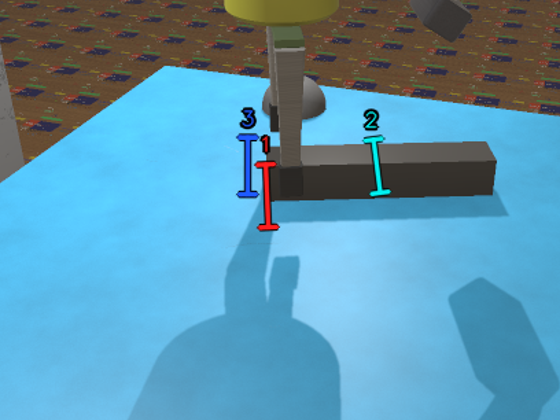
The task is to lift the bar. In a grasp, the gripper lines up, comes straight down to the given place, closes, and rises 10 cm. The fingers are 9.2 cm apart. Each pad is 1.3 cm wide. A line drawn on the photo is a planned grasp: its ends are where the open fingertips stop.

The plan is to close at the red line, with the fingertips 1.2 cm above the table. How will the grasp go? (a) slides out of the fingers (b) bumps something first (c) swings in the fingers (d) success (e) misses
d
